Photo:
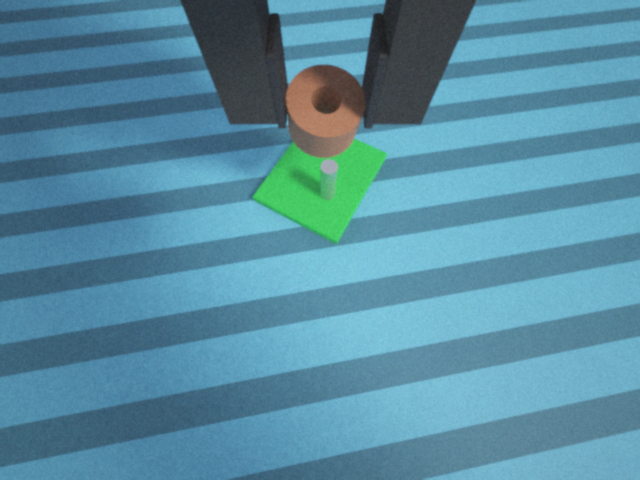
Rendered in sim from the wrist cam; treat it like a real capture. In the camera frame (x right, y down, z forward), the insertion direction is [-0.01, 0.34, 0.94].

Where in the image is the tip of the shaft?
[329, 166]

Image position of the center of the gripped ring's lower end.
[322, 126]

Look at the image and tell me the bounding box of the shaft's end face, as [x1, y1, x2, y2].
[320, 159, 337, 174]

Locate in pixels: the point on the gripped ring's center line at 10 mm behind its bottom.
[325, 107]

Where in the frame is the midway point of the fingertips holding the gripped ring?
[325, 109]

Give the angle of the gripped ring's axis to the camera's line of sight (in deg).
31.4°

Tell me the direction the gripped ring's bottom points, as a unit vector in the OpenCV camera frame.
[-0.07, 0.15, 0.99]

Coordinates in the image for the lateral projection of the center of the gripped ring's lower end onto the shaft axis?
[332, 121]

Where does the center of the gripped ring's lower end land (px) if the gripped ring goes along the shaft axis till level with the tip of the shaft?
[321, 170]

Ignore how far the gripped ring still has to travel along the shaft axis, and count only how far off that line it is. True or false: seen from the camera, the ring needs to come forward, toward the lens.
False

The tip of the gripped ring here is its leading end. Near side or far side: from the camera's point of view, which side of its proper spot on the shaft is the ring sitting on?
Near side

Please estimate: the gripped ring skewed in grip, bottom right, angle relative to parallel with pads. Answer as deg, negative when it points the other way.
-4.3

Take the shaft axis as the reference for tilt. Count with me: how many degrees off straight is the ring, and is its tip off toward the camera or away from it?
11.0 degrees, away from the camera.

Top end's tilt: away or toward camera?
toward

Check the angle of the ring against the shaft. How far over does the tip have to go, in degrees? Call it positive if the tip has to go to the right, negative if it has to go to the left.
+4.1°

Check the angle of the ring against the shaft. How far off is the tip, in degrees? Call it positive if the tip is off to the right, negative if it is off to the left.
-4.1°

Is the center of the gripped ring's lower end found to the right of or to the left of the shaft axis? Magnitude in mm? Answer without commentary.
Left, 3.4 mm

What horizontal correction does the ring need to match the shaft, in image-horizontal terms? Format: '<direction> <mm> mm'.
right 3.4 mm
